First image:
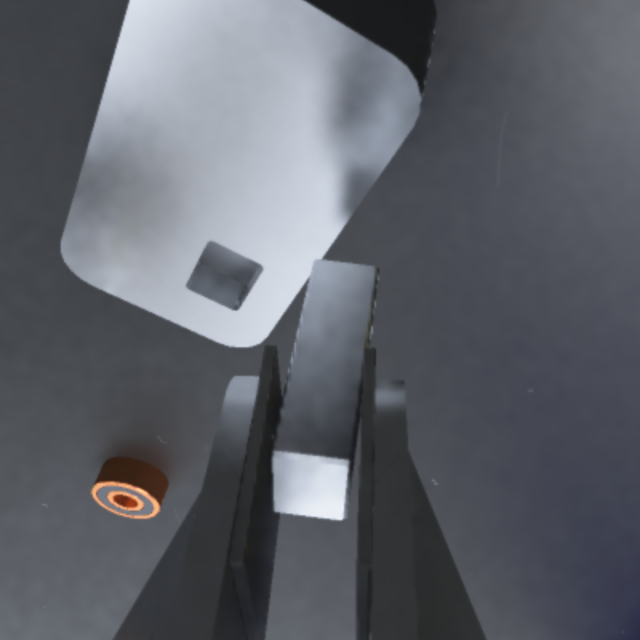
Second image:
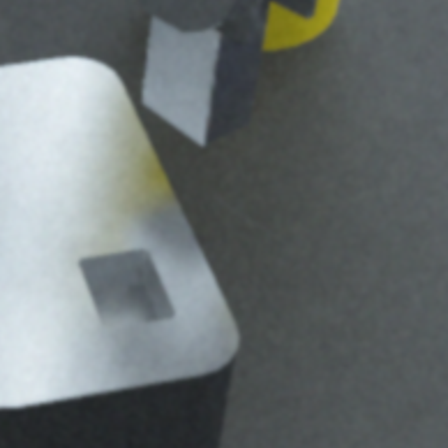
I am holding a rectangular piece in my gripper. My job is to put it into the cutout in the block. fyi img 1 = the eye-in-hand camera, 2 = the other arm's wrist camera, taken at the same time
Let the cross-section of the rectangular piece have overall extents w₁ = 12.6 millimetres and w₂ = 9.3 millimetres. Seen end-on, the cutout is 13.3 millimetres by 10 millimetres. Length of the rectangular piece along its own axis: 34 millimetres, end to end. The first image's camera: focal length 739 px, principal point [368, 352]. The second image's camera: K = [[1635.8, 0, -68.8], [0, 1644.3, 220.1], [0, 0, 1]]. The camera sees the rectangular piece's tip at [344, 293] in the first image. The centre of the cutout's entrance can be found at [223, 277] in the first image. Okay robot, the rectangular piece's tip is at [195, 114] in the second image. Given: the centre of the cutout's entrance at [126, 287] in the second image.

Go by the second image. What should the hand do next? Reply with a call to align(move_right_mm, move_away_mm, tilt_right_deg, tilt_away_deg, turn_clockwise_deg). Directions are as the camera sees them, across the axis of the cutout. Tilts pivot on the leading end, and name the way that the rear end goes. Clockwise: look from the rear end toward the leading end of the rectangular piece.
align(-6.6, -24.0, 0, -3, 24)
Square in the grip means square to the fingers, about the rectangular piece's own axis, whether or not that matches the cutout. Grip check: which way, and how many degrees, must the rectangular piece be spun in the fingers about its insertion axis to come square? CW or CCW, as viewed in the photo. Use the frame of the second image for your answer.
CCW 4°
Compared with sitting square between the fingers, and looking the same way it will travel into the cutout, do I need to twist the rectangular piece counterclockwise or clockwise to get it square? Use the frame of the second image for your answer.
counterclockwise
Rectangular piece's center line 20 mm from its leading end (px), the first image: [325, 398]
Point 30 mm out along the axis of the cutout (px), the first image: [166, 419]
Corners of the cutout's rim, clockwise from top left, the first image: [209, 239], [265, 266], [237, 312], [184, 287]
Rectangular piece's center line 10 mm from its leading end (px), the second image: [204, 53]
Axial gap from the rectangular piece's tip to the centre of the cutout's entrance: 11.0 mm
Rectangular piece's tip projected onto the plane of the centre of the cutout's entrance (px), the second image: [187, 174]
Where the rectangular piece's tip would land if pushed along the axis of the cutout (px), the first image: [356, 244]
